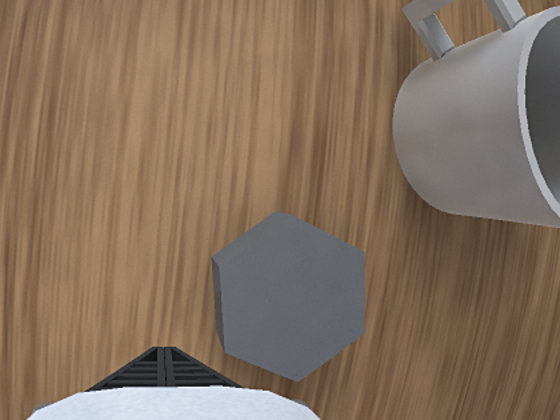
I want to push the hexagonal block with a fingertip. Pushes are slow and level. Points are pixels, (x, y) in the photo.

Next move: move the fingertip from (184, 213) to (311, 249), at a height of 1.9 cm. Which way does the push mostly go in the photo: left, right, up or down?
right

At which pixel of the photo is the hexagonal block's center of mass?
(287, 294)

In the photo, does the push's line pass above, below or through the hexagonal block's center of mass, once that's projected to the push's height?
Above it

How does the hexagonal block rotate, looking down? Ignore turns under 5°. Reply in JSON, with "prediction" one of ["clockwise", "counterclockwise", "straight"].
{"prediction": "clockwise"}
